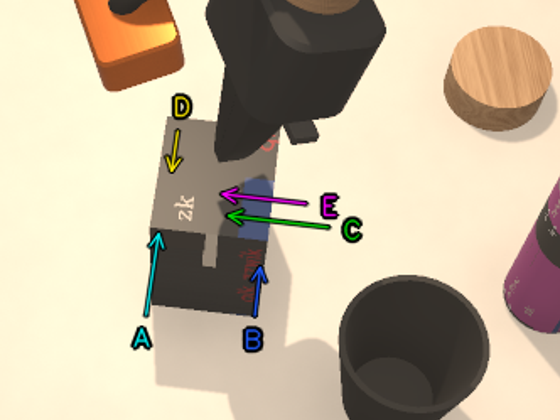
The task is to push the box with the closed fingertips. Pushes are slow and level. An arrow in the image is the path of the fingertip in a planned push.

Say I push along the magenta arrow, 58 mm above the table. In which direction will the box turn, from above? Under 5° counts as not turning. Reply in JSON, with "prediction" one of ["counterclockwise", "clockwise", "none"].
{"prediction": "counterclockwise"}

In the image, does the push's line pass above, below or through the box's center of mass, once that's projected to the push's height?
Above it

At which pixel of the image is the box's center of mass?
(213, 220)

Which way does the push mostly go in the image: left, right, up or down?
left

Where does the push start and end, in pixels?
From (306, 203) to (222, 194)
